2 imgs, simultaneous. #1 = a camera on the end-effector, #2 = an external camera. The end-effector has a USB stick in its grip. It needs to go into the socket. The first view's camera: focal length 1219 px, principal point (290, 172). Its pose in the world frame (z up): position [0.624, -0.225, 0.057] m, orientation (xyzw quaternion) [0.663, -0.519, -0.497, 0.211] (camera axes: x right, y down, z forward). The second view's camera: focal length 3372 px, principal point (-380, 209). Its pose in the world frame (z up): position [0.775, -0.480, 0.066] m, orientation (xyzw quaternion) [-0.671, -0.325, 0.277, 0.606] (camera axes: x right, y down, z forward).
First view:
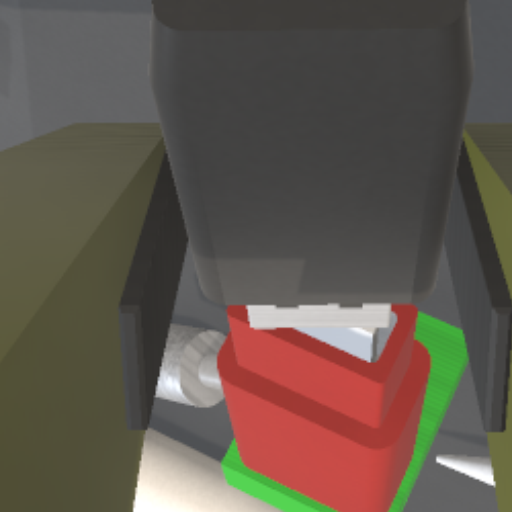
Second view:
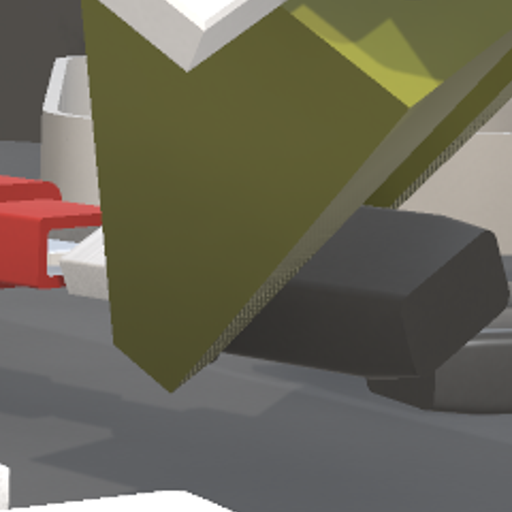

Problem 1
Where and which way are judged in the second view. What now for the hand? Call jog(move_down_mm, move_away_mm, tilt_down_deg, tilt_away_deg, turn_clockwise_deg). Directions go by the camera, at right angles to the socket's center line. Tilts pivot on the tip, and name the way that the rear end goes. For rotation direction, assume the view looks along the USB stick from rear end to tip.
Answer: jog(0.1, -0.2, 0, 0, 26)
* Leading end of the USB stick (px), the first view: (319, 304)
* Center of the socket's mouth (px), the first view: (322, 310)
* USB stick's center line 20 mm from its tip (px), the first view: (316, 199)
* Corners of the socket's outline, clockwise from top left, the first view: (271, 258), (399, 315), (375, 365), (245, 306)
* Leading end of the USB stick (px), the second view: (96, 250)
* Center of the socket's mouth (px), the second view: (87, 249)
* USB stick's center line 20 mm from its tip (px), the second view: (238, 271)
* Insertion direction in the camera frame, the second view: [-0.63, -0.10, 0.77]
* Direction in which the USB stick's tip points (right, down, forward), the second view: [-0.63, -0.10, 0.77]
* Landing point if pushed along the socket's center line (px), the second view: (88, 249)
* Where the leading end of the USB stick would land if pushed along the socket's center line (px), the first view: (319, 310)
